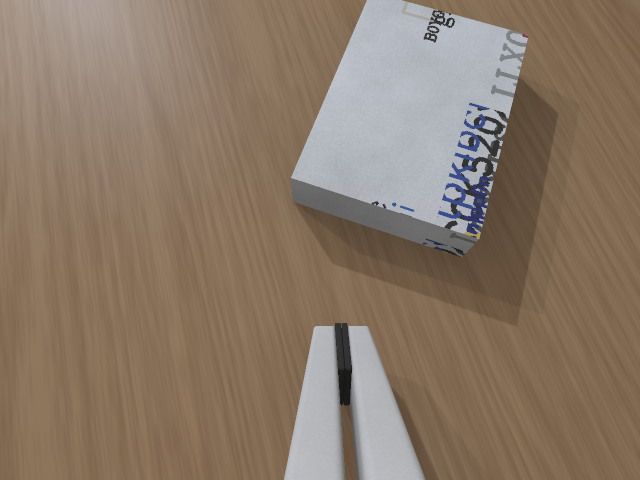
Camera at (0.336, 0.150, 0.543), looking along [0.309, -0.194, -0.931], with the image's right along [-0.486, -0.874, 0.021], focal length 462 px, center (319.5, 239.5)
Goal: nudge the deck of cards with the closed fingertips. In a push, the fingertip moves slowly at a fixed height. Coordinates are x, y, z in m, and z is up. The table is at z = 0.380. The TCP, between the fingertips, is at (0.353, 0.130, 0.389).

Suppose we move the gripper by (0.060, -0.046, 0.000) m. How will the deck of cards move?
It slides, and turns clockwise by about 10° (seen from above).

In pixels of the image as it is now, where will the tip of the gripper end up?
(366, 146)
